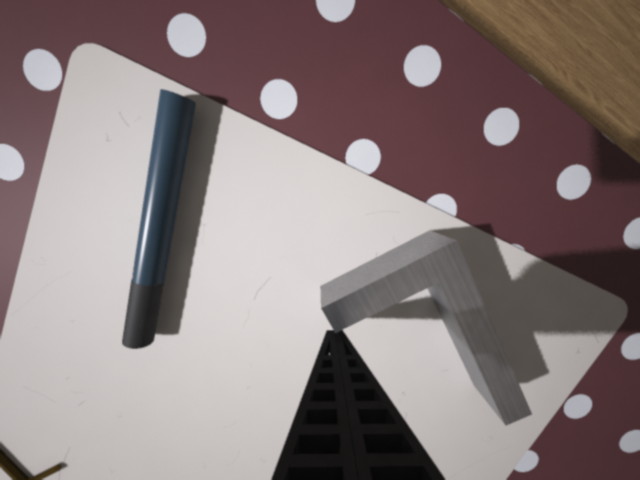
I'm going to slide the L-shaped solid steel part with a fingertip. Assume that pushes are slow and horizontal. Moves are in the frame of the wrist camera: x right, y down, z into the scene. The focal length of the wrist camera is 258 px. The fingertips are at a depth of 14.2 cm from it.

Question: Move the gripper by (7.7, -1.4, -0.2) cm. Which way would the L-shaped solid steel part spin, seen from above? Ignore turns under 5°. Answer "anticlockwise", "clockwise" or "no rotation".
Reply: no rotation
